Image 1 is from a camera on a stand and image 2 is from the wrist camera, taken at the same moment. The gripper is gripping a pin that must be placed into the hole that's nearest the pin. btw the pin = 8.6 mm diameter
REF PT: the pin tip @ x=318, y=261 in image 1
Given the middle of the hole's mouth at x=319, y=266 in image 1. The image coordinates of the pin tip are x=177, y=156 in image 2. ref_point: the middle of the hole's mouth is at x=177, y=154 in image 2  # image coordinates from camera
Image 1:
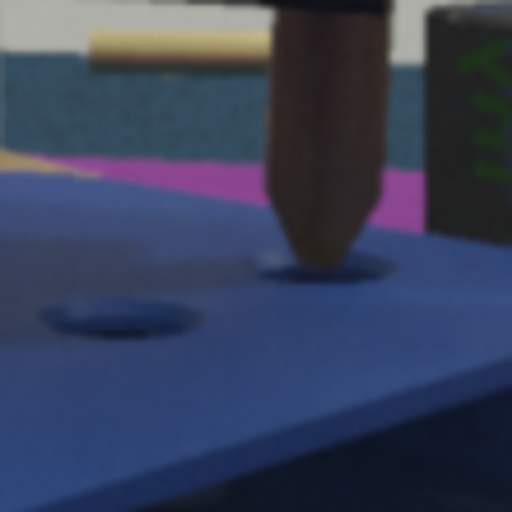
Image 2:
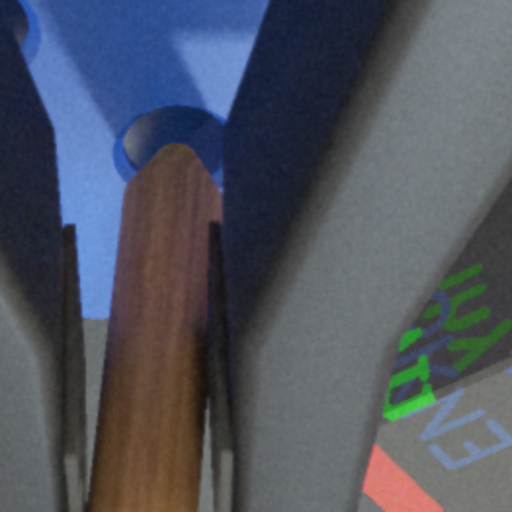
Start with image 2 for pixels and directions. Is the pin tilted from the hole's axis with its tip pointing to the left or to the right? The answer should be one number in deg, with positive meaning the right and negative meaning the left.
+6

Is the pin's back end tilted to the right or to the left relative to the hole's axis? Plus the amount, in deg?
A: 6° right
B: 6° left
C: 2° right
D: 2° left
B

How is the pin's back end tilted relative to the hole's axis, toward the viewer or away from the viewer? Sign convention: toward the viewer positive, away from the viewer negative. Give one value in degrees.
-3

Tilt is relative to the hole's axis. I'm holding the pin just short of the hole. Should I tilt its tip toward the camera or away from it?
Away from the camera.
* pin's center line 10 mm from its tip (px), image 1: x=326, y=125
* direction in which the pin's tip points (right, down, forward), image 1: [-0.04, 0.99, 0.15]
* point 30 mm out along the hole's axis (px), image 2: x=190, y=425
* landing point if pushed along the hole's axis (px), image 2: x=177, y=153
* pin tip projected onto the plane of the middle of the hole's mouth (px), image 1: x=318, y=266

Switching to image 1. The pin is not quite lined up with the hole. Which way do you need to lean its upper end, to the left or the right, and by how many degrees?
To the left, 3°

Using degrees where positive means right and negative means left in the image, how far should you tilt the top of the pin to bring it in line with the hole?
-3°
